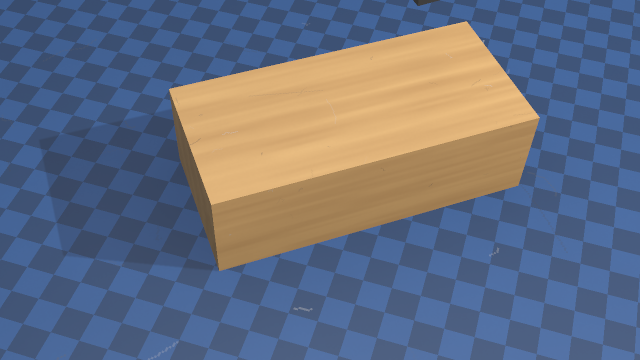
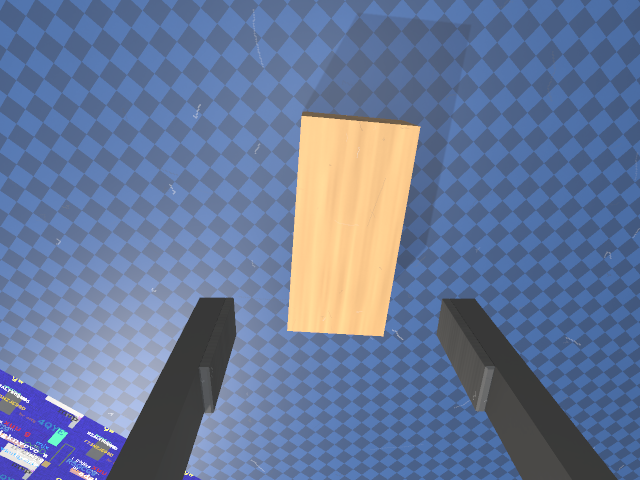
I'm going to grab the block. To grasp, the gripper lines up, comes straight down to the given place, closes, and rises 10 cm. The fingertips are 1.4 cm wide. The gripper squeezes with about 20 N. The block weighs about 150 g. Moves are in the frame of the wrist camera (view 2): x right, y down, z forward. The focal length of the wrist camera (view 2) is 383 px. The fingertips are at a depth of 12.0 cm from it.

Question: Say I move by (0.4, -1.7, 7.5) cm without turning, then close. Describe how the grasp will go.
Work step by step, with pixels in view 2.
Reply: Open fingertips: (276, 252) and (401, 253)
Their height above the table: 4.5 cm
Way in: clear.
Between the pads: nothing. They close 0.8 cm short of it.
Answer: The fingers miss it, and close on air.
